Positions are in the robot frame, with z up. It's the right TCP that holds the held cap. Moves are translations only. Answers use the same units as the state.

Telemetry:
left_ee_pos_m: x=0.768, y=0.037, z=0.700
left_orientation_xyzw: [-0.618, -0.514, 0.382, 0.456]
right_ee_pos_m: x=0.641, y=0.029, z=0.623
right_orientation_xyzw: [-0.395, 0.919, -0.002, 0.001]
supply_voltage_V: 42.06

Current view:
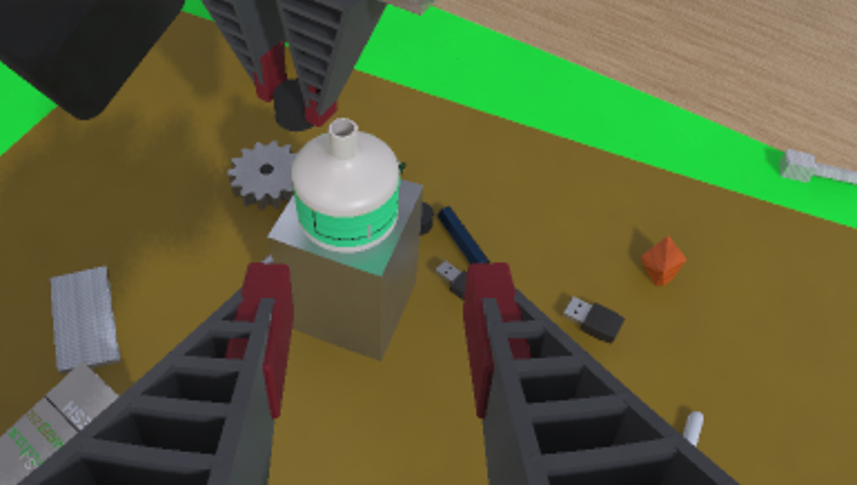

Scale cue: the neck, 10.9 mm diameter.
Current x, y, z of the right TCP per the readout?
x=0.641, y=0.029, z=0.623
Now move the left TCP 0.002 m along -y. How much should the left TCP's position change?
x=0.000, y=-0.002, z=0.000
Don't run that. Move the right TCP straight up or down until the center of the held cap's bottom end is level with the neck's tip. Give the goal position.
x=0.641, y=0.029, z=0.618
